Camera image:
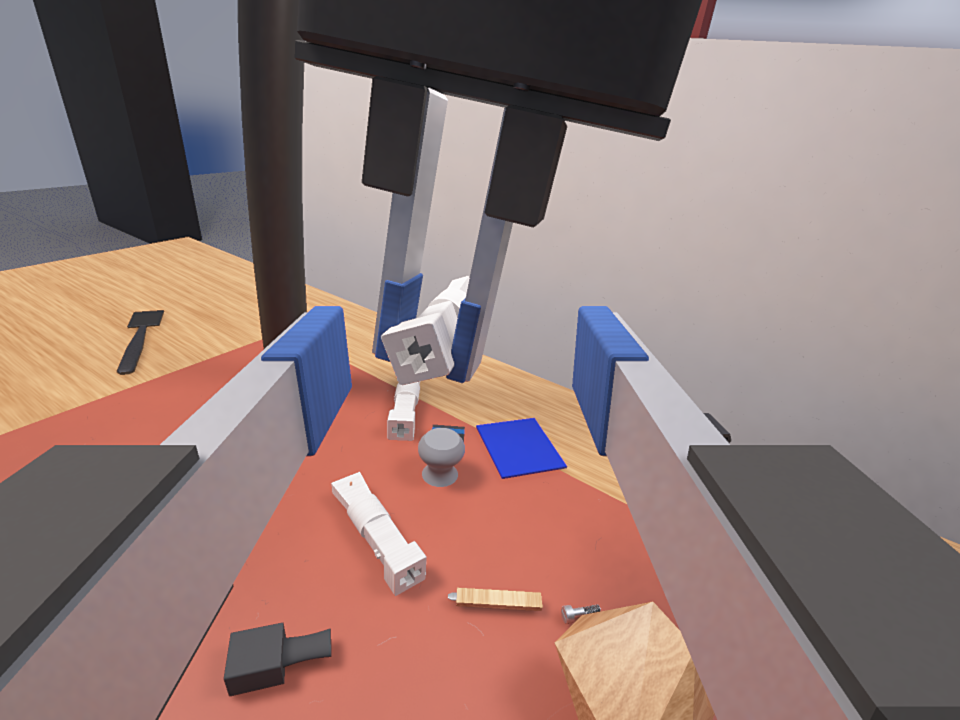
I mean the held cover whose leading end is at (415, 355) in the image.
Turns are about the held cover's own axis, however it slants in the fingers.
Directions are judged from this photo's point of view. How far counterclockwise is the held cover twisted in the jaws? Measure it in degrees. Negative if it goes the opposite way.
+29.8
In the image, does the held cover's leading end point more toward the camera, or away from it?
toward
